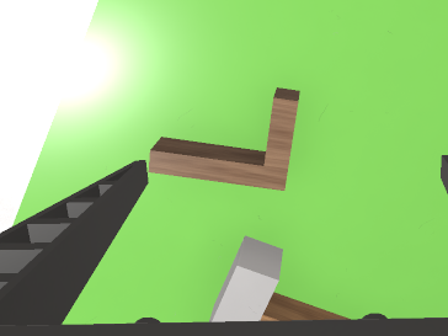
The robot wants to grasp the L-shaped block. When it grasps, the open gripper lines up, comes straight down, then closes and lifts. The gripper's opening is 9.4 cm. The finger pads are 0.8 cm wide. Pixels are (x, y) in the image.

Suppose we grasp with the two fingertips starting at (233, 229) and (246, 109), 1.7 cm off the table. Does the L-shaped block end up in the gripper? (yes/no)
yes
